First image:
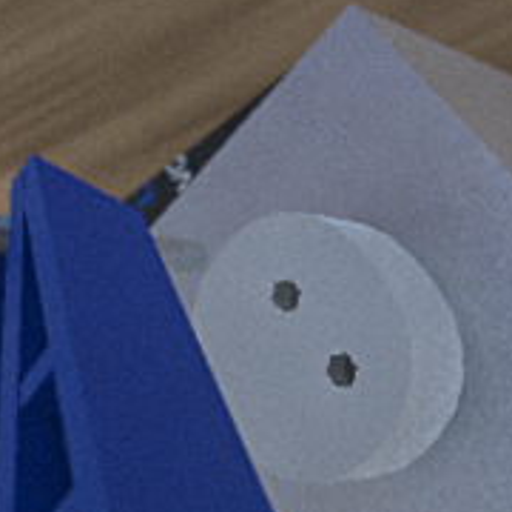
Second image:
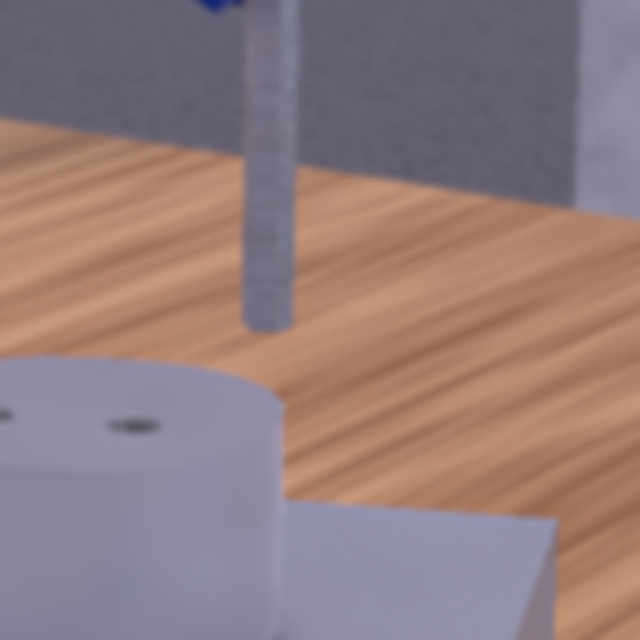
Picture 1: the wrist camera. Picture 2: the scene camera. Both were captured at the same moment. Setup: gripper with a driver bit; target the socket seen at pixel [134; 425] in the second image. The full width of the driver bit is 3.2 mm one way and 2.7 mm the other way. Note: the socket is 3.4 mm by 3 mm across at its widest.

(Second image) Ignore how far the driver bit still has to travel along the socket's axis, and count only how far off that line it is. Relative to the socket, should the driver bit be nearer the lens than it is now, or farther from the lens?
Nearer
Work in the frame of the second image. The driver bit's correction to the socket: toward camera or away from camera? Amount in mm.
Toward camera, 1.6 mm.
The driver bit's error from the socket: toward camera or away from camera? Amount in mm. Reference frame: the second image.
Away from camera, 1.6 mm.
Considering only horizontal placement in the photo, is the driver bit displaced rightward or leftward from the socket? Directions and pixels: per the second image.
It's displaced rightward.
